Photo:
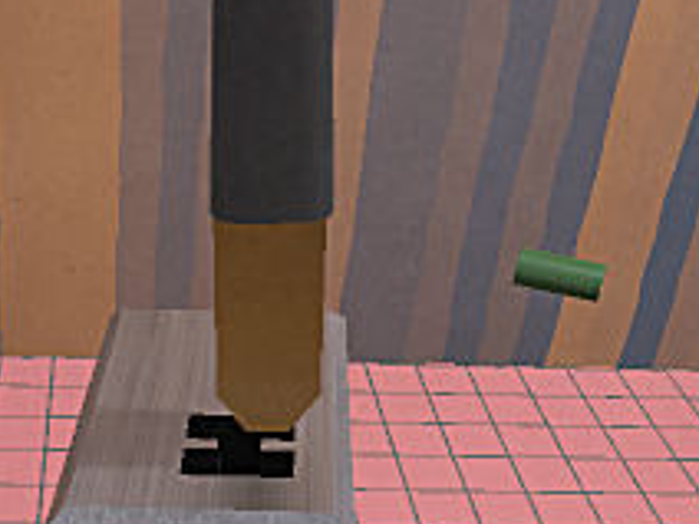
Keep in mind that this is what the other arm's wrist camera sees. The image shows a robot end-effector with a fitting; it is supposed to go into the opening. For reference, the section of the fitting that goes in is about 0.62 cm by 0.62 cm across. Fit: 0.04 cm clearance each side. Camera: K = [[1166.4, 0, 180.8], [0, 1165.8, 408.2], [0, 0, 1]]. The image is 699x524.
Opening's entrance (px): (239, 444)
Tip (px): (267, 421)
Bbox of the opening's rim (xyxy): [180, 414, 295, 477]
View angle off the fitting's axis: 60°
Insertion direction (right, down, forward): [0.04, 0.85, 0.53]
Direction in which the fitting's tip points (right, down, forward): [0.03, 0.87, 0.49]
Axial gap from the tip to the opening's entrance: 2 mm
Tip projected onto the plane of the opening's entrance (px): (267, 444)

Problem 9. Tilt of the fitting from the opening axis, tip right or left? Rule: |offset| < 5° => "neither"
neither

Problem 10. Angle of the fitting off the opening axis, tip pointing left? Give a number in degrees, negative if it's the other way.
0

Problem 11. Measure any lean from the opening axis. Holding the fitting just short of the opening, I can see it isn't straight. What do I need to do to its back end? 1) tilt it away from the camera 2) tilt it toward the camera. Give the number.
2

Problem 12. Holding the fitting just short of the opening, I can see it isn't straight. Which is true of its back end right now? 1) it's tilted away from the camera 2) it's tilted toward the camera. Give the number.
1
